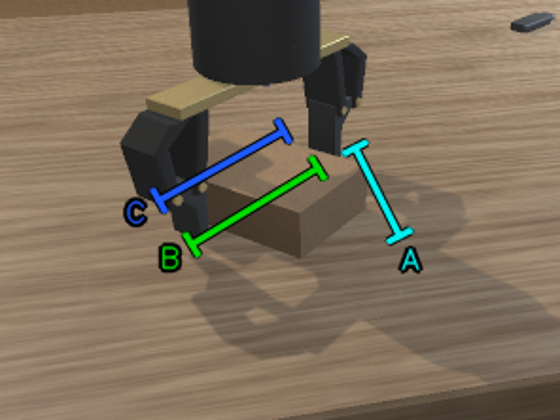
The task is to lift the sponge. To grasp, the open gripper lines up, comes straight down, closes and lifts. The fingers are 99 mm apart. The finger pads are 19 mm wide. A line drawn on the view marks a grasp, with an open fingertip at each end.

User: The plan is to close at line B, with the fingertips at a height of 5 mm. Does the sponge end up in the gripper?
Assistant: Yes
